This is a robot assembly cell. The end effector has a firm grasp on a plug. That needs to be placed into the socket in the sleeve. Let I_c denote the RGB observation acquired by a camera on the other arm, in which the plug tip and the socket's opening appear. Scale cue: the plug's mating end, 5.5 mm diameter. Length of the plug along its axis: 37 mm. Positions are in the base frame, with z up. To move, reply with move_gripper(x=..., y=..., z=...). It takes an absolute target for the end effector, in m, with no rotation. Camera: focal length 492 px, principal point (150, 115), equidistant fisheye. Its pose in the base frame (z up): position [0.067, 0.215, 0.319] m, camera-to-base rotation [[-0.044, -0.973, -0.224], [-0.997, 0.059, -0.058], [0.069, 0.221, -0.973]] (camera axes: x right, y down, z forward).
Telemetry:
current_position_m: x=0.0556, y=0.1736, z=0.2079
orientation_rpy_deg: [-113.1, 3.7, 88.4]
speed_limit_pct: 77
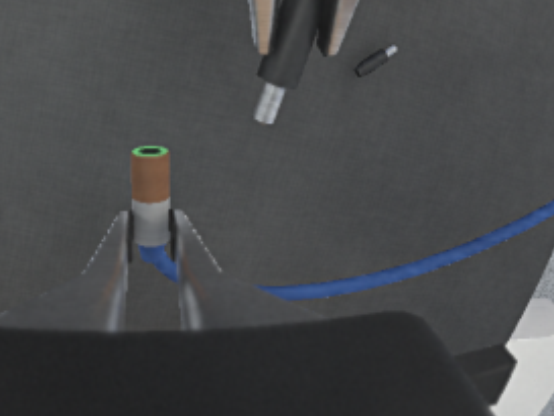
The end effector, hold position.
move_gripper(x=0.0556, y=0.1736, z=0.2079)
